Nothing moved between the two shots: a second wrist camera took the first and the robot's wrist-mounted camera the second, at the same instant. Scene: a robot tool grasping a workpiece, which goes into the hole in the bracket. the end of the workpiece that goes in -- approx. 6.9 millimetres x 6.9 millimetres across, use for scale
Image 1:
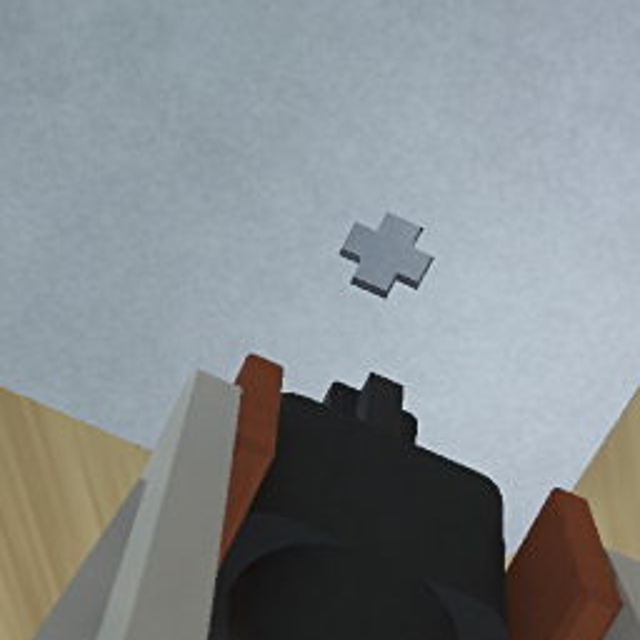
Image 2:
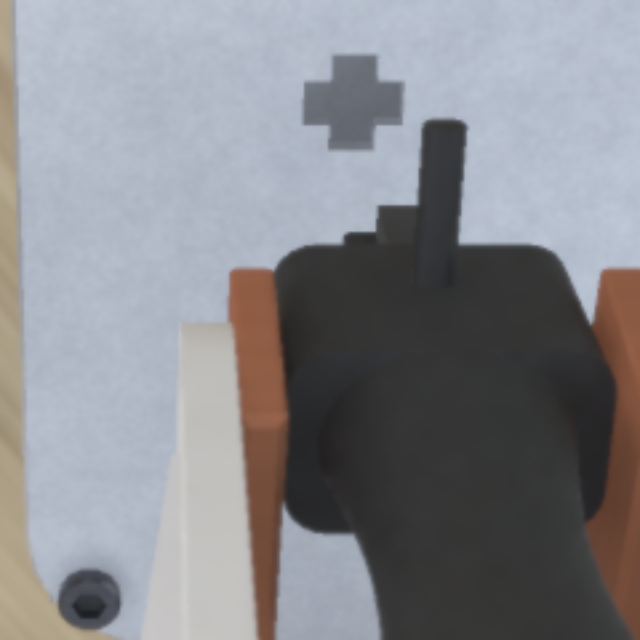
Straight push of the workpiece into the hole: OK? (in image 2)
Yes. It's lined up and straight, so slide it straight in.
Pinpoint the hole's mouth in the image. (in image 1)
(386, 256)
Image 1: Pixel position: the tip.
(368, 409)
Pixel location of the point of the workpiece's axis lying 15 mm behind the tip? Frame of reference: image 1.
(354, 522)
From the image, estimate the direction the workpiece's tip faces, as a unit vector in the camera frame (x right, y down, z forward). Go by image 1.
[0.14, -0.45, 0.88]
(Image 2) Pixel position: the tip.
(393, 247)
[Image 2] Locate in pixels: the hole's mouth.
(353, 103)
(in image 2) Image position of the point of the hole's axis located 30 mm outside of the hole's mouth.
(397, 262)
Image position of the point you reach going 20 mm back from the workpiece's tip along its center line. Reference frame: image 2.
(432, 390)
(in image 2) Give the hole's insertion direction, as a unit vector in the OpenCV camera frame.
[0.00, -0.45, 0.89]
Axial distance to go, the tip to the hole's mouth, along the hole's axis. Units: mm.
27.6 mm
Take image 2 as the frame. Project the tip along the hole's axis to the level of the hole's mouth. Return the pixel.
(353, 103)
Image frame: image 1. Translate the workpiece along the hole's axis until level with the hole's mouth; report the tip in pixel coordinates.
(386, 256)
